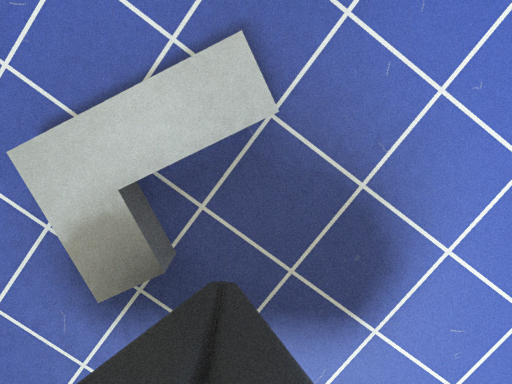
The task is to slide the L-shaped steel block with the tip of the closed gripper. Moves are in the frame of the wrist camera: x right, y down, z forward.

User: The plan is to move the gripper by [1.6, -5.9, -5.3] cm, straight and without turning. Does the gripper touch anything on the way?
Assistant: No.
